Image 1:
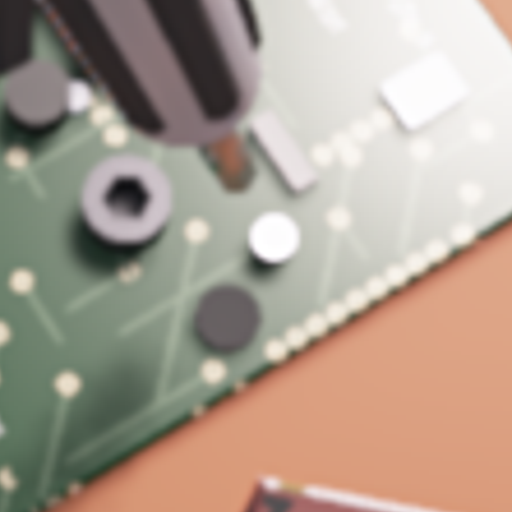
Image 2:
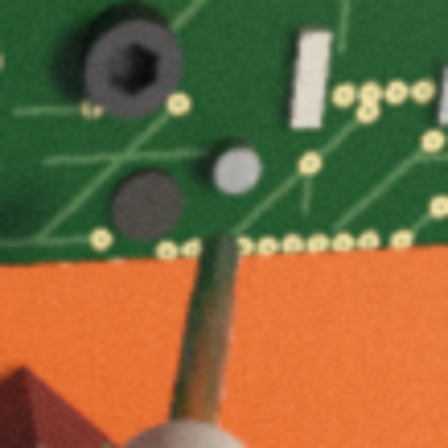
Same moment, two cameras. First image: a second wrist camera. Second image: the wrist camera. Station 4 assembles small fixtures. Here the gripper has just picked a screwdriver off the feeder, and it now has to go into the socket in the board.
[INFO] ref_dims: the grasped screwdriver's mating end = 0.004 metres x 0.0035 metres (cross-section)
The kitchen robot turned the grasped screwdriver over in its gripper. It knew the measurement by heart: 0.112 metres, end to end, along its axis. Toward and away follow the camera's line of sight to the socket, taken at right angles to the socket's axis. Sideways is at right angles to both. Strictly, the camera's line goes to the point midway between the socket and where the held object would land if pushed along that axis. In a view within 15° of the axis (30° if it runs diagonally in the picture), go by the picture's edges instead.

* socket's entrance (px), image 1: [127, 197]
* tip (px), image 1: [236, 174]
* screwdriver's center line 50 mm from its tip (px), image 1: [173, 50]
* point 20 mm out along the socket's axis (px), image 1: [135, 136]
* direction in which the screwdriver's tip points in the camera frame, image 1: [0.16, 0.21, 0.96]
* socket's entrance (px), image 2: [133, 70]
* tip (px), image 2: [219, 252]
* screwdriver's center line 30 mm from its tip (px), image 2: [194, 410]
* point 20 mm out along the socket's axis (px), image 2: [161, 149]
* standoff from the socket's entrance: 22.4 mm
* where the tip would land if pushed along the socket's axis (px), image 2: [185, 158]
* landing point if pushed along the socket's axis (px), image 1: [218, 240]
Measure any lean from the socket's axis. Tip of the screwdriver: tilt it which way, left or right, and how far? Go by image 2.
11° to the left
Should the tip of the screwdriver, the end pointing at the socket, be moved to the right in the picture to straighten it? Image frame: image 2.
No
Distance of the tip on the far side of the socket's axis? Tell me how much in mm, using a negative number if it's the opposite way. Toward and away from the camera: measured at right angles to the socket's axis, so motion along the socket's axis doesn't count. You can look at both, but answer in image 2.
10.0
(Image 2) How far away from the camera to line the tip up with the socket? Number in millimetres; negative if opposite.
-10.0
